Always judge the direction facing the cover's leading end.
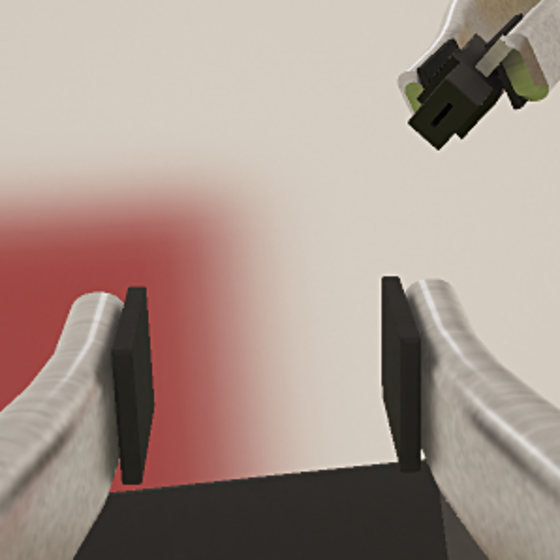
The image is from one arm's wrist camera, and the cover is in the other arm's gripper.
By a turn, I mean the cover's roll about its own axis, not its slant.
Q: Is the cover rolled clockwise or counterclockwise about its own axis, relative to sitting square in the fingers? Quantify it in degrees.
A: Counterclockwise, 27 degrees

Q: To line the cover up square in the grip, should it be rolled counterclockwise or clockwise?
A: Clockwise
